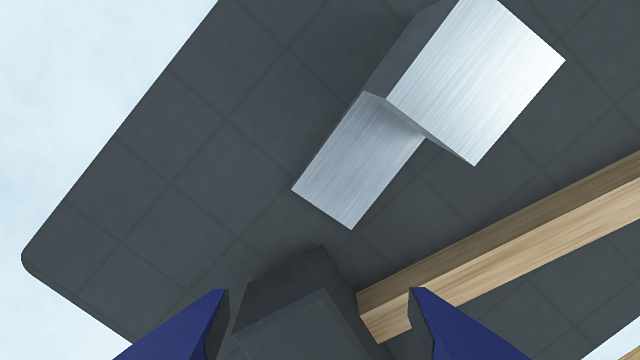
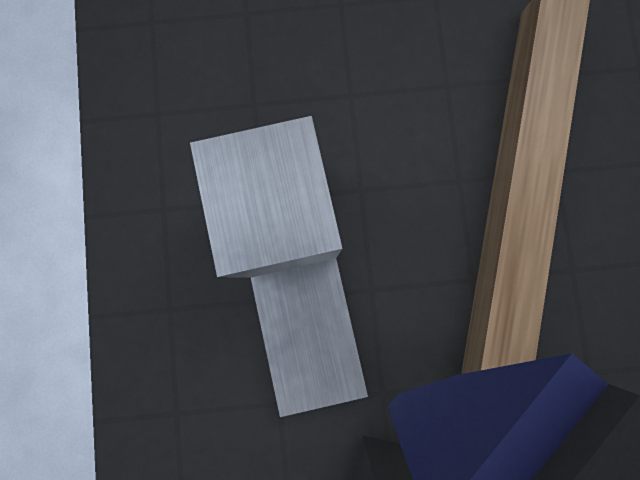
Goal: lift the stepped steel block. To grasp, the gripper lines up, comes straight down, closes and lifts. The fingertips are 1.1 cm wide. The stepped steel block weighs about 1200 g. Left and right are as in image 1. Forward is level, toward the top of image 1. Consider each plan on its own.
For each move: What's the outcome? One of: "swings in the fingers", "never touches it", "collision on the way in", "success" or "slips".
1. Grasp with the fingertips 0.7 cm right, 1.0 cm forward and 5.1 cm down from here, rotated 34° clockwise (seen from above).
never touches it
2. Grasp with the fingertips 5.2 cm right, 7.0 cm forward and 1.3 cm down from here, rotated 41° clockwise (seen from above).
never touches it
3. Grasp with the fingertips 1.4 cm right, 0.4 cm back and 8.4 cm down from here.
slips
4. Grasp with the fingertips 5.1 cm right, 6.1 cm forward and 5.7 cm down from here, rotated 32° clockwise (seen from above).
success
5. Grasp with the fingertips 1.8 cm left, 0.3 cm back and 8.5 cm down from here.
collision on the way in
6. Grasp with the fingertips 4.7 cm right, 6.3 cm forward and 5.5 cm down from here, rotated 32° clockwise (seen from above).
success
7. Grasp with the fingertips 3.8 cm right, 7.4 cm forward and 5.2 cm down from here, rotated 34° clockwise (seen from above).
collision on the way in
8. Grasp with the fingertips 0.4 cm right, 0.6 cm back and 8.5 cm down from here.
slips
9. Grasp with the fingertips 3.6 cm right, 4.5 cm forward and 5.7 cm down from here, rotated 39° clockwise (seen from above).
slips
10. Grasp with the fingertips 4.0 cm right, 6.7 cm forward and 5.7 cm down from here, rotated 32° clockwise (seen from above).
success
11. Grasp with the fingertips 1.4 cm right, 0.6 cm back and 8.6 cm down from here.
slips
